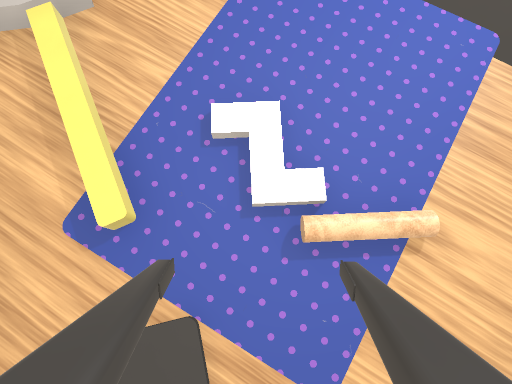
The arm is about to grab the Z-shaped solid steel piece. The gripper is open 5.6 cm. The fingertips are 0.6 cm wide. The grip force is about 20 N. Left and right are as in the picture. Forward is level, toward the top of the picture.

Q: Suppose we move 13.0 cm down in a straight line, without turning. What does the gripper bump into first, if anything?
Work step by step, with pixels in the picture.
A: Path of the gripper's tip: [257, 266] to [257, 269]
Height above the table: 16.6 cm to 3.5 cm
Nothing is in the way.
Answer: Nothing
